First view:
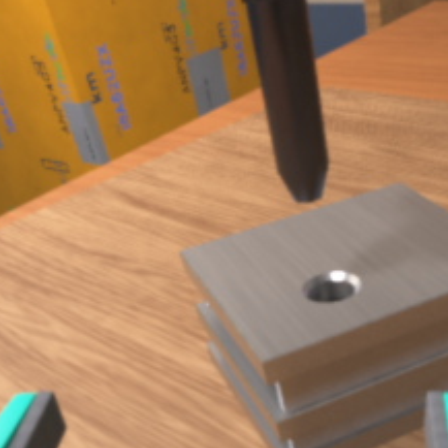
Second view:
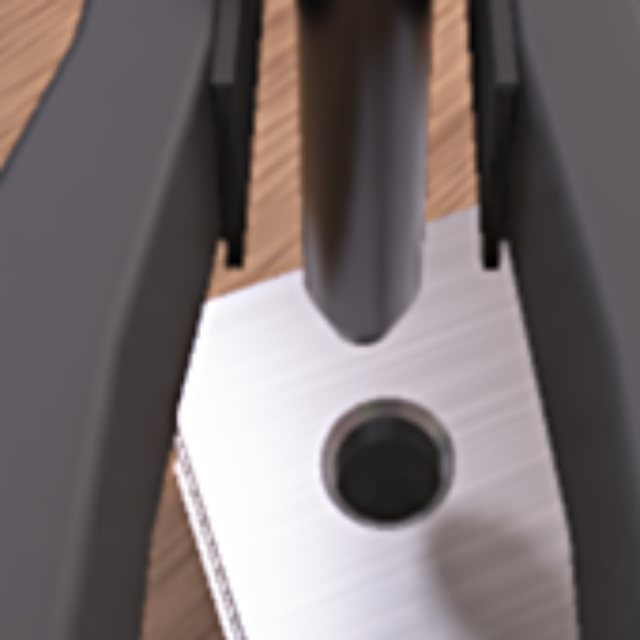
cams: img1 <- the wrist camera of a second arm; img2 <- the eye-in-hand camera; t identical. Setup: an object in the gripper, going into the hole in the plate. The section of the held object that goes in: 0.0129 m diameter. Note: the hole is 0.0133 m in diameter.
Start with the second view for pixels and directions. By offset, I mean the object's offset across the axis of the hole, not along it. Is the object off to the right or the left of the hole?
It's off to the left.

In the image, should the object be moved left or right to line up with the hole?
Right

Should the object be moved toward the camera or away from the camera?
toward the camera

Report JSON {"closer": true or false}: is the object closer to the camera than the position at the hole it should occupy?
{"closer": false}

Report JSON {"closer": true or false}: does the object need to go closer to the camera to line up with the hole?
{"closer": true}

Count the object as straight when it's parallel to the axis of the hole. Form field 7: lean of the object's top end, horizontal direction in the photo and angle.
Right, 3°

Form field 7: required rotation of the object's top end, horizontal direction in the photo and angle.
Left, 3°

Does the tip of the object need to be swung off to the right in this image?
Yes.
